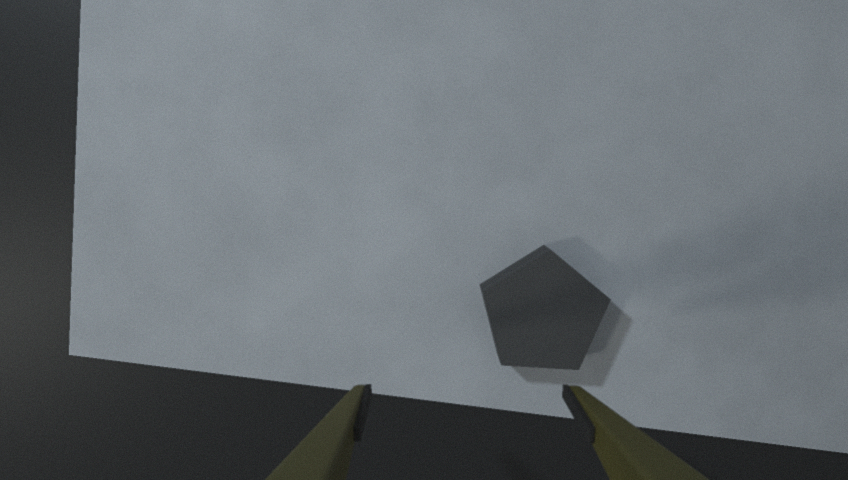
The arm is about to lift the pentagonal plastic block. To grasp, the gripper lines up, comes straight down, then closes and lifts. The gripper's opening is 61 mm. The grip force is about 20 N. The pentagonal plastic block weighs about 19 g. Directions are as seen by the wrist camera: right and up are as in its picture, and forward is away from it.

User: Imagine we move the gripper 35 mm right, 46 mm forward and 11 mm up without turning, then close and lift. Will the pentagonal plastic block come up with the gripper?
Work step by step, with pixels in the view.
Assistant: Open fingertips: (468, 331) and (617, 331)
Their height above the table: 5 mm
Way in: clear.
The fingers overlap it by 8 mm from their tips.
Width at the pads: 39 mm
Once gripped, the pads press on it about 20° from head-on.
Weight: about 19 g
Center of mass: (541, 311), 9 mm horizontally from the middle of where it's gripped
The pads can hold that.
Answer: Yes

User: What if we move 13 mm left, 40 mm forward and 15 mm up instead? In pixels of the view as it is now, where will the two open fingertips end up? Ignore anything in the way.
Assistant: (348, 323) and (501, 324)

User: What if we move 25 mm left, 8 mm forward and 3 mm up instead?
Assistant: (301, 374) and (482, 375)

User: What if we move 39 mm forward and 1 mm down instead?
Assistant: (381, 363) and (536, 364)

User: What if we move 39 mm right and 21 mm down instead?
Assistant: (491, 456) and (682, 457)

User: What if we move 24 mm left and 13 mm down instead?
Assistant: (297, 429) and (486, 430)

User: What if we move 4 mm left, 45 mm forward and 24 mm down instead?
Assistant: (373, 418) and (523, 419)
